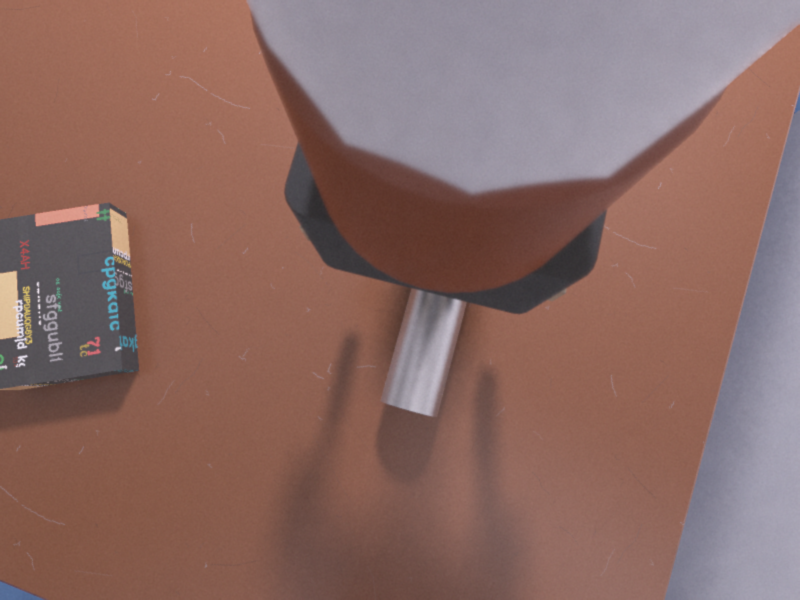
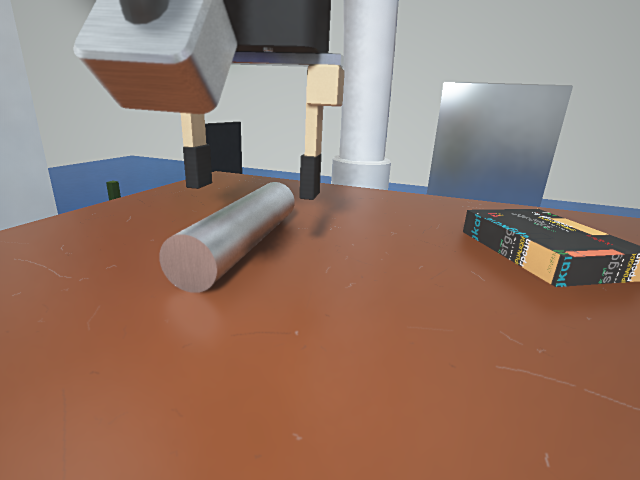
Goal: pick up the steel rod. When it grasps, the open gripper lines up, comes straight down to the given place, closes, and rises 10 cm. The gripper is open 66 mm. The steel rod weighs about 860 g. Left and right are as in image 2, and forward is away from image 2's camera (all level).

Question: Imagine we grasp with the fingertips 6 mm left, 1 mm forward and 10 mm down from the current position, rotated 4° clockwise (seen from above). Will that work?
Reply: No.
